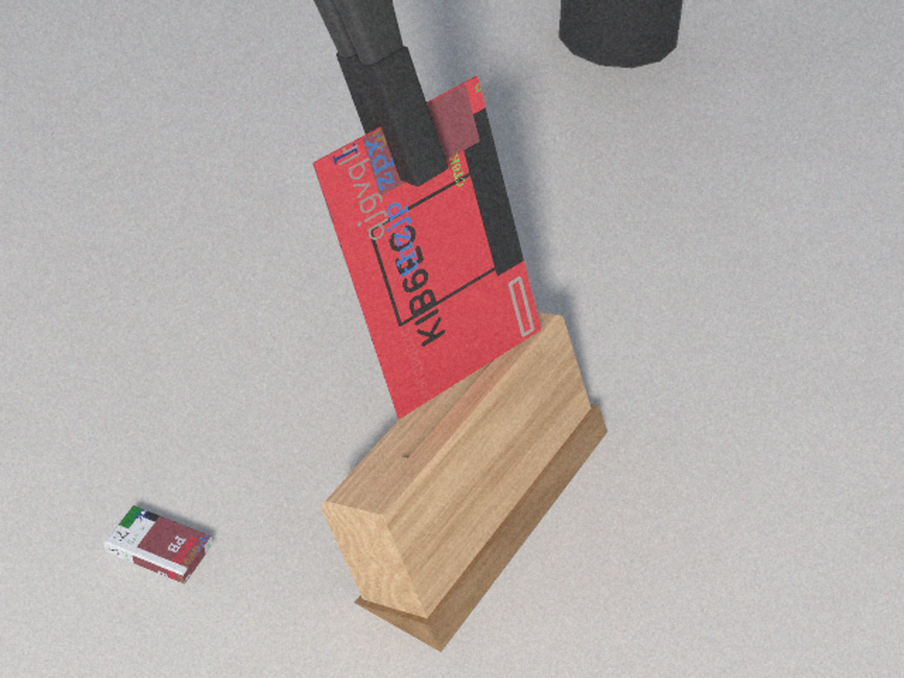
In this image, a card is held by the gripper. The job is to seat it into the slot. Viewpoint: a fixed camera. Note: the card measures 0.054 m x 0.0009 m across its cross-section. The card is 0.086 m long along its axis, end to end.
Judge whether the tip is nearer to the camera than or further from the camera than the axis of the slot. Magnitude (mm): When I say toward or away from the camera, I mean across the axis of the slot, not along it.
further, 6.3 mm
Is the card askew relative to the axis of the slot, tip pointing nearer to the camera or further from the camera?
further
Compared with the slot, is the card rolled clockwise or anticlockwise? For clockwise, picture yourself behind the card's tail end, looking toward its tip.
clockwise
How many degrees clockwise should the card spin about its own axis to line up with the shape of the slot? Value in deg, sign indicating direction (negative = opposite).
-20
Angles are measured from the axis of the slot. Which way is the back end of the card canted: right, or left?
It's canted right.
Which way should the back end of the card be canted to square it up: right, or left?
It should be canted left.
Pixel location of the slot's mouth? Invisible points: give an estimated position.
(457, 397)
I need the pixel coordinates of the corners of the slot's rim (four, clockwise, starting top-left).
(502, 341), (509, 342), (407, 458), (400, 456)
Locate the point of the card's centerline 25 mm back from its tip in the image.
(451, 305)
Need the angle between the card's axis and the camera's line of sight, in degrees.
55°
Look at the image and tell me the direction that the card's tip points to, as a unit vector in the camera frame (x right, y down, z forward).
[0.24, 0.80, 0.55]
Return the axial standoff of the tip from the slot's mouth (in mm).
2.2 mm
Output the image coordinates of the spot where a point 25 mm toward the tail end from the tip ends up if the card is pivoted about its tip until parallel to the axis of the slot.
(447, 305)
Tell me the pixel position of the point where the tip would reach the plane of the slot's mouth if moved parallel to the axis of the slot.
(473, 379)
